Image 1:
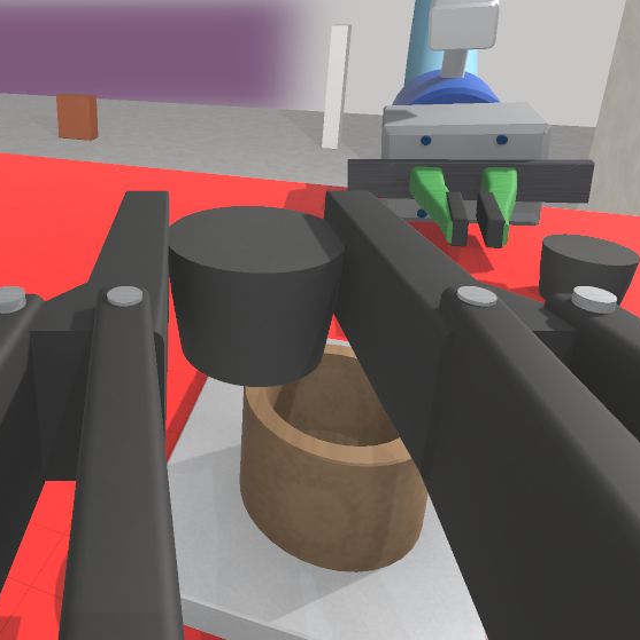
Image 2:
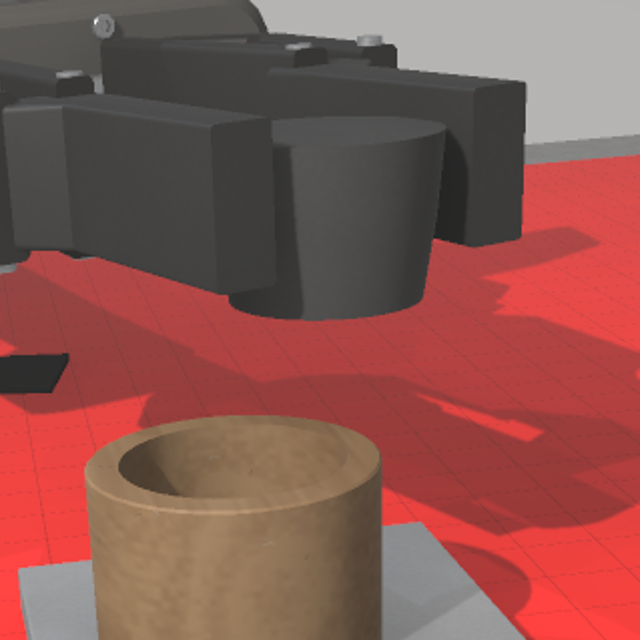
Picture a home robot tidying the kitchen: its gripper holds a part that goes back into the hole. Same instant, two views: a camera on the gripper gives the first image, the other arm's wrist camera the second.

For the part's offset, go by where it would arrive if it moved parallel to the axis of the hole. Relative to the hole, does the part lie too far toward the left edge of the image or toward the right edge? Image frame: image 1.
It lies too far toward the left edge.

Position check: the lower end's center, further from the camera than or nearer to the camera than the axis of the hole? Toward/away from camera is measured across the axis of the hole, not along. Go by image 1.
Nearer

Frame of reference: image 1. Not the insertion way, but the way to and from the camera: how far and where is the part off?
14 mm too close to the camera

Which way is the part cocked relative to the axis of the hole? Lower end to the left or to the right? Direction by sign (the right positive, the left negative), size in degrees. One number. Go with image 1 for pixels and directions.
1

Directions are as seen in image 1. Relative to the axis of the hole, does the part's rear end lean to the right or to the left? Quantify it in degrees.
Left, 1 deg
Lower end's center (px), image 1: [251, 343]
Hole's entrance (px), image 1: [338, 394]
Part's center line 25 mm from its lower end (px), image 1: [253, 236]
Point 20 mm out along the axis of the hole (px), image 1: [346, 321]
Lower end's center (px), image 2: [325, 297]
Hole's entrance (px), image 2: [231, 459]
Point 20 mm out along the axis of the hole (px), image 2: [226, 330]
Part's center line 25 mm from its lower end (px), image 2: [325, 133]
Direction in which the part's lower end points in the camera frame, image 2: [0.05, 0.92, 0.40]
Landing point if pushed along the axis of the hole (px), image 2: [327, 417]
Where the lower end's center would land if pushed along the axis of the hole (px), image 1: [247, 418]

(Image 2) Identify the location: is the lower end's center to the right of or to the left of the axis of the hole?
Right

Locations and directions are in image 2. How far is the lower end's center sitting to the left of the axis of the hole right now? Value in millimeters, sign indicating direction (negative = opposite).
-15
